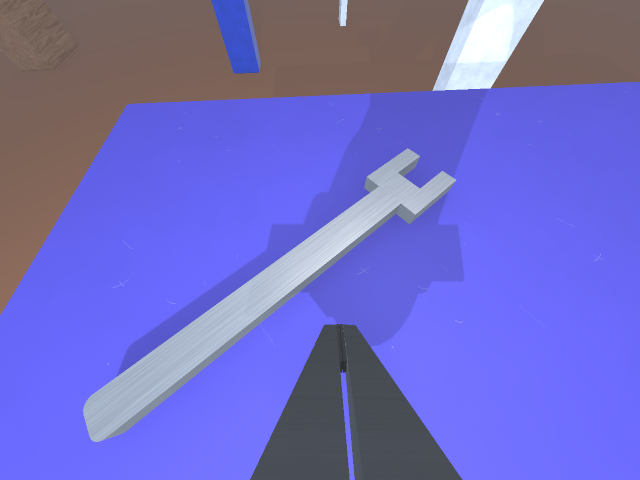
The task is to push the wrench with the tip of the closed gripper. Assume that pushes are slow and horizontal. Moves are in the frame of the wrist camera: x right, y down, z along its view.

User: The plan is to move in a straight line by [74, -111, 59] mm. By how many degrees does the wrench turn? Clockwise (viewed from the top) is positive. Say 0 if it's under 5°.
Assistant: -11

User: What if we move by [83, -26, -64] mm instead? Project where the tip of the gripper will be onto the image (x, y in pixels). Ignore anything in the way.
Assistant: [602, 326]
